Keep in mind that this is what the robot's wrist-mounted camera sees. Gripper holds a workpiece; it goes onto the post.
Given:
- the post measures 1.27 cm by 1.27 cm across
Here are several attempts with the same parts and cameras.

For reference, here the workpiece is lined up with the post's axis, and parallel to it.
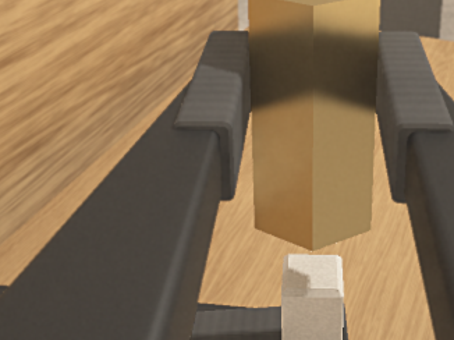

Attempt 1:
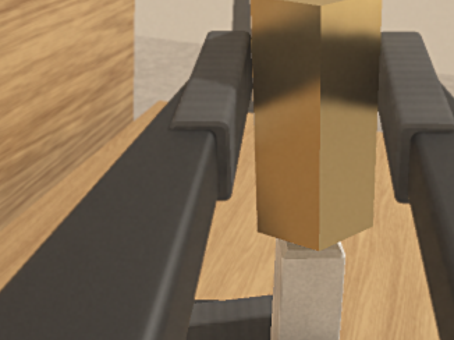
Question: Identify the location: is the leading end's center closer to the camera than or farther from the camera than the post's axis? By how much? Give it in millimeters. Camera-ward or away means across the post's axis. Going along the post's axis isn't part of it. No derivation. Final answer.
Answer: Farther, 0.1 mm
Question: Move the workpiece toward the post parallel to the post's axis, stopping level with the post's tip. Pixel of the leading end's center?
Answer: [310, 236]
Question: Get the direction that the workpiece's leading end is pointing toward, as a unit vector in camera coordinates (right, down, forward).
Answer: [0.01, 0.94, 0.34]

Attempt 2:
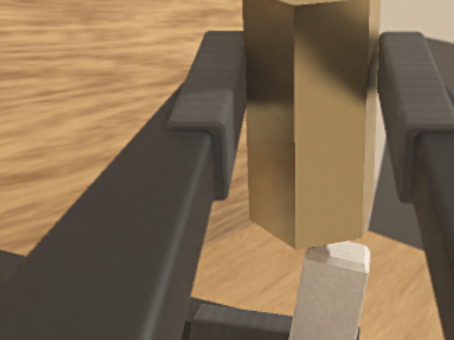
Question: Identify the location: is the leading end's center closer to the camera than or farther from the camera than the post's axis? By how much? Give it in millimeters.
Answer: Farther, 0.9 mm
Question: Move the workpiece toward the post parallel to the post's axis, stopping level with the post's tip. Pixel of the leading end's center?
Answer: [307, 239]
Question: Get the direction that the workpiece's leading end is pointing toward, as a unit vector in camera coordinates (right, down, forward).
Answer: [0.01, 0.94, 0.34]

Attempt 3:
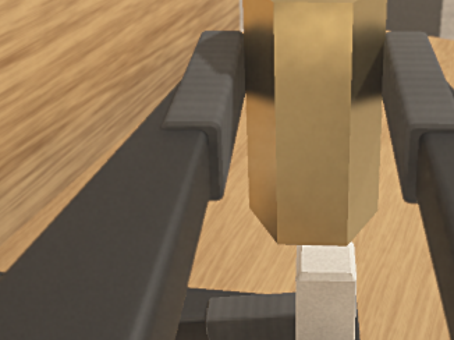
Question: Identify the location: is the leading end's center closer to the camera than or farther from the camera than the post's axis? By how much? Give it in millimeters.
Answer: Closer, 4.1 mm
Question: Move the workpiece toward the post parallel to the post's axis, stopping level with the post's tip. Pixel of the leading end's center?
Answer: [313, 268]
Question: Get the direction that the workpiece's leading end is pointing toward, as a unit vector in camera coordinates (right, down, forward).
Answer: [0.01, 0.94, 0.34]

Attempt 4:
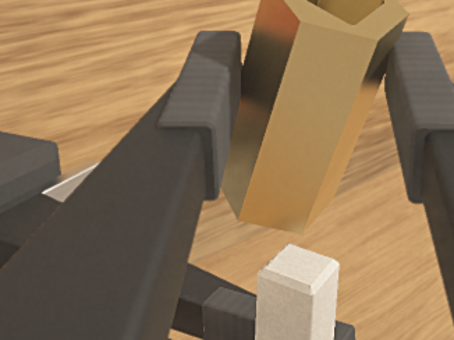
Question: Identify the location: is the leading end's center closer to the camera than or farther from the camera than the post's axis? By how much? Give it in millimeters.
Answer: Farther, 9.4 mm
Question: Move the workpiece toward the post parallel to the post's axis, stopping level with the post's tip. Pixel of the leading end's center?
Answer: [271, 236]
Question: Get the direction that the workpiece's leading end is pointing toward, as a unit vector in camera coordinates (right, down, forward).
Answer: [-0.25, 0.82, 0.52]
